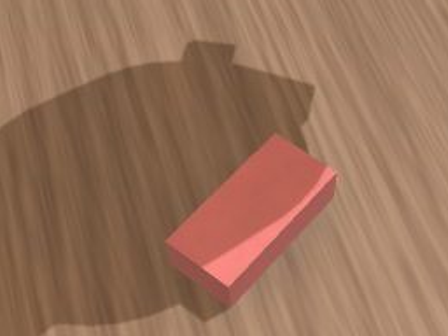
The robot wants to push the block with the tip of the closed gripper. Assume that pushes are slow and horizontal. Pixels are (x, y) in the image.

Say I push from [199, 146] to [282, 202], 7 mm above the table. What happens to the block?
It slides, and turns clockwise by about 45° (seen from above).
